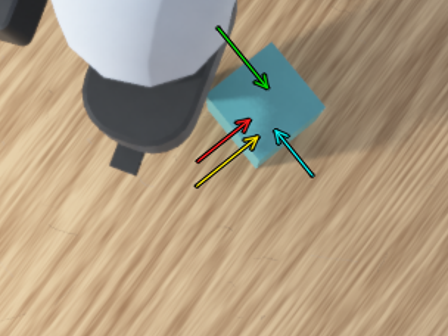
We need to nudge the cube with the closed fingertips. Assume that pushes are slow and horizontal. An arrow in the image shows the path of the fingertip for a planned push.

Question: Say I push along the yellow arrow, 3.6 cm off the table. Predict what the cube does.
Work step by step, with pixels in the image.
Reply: The push goes from (196, 186) to (257, 137).
In the image, it goes mostly right.
The center of mass is at (263, 108).
The push's line passes below the center of mass.
Pushing right, below the center of mass, turns it counterclockwise.
Answer: It slides, and turns counterclockwise by about 15° (seen from above).
